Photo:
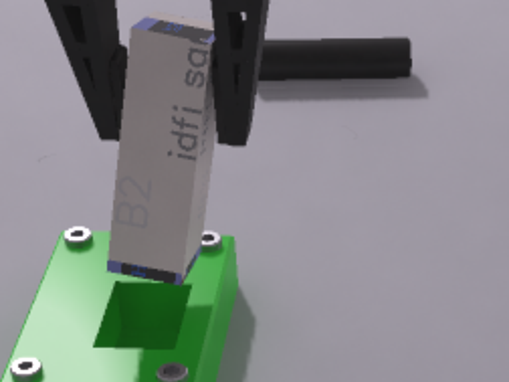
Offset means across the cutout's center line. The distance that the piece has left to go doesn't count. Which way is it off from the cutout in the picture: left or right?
Right
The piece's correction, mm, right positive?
-3.9 mm
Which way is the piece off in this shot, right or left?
It's off to the right.
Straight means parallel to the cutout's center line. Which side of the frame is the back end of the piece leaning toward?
Right
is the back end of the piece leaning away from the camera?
yes
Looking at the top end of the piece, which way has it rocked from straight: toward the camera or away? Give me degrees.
Away from the camera, 13°
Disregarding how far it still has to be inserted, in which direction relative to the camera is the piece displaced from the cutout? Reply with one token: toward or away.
away
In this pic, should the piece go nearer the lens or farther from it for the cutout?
Nearer
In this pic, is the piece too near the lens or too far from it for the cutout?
Too far
